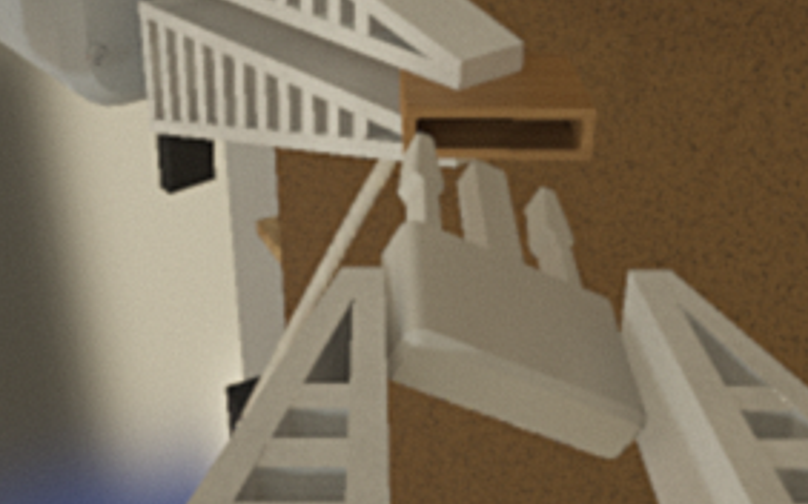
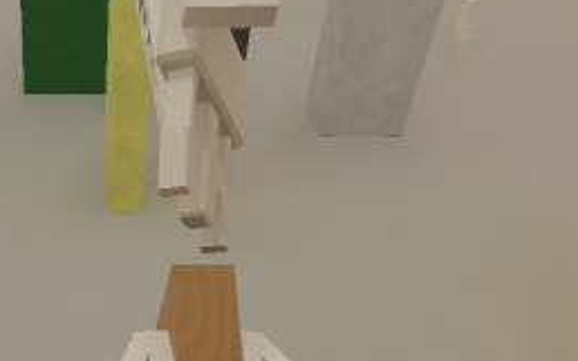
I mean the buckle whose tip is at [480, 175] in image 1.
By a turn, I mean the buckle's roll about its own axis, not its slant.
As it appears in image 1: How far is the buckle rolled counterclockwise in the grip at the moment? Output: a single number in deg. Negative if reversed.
-25.9
